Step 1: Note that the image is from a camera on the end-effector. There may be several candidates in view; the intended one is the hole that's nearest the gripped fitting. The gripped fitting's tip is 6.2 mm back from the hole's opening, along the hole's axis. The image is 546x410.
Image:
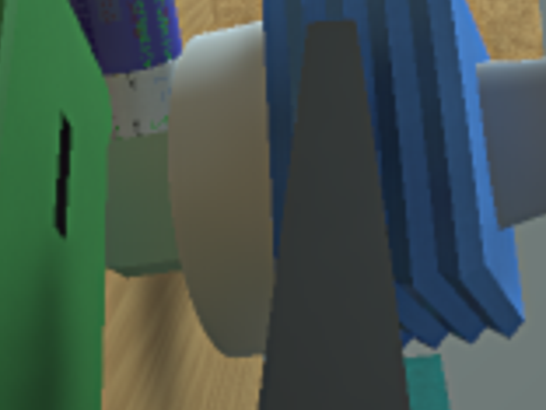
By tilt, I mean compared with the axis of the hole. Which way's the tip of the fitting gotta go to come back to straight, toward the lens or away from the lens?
Toward
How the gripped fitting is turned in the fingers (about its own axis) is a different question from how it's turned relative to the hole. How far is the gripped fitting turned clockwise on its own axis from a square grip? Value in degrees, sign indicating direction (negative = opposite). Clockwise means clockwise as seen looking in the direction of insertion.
-12
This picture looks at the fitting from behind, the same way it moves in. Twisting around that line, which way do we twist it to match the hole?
Clockwise.
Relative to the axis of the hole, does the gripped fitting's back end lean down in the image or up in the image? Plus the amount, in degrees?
up, 3°
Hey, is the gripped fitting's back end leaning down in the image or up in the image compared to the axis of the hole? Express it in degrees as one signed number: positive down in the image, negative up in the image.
-3
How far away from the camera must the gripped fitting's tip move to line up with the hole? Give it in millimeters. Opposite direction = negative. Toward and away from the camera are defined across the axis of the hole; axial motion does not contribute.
2.5
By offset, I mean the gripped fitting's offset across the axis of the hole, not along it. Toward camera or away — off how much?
2.5 mm toward the camera.
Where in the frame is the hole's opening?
(63, 174)
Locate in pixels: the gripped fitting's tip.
(113, 209)
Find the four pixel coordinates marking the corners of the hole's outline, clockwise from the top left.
(61, 109), (72, 128), (65, 242), (53, 225)
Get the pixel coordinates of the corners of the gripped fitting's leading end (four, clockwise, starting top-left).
(106, 145), (122, 156), (121, 275), (104, 266)
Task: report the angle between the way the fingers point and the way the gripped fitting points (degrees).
89°
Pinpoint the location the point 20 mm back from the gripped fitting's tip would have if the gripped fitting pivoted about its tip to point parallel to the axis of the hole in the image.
(290, 191)
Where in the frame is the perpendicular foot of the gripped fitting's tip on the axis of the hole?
(114, 169)
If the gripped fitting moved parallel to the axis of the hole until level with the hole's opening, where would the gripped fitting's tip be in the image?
(61, 214)
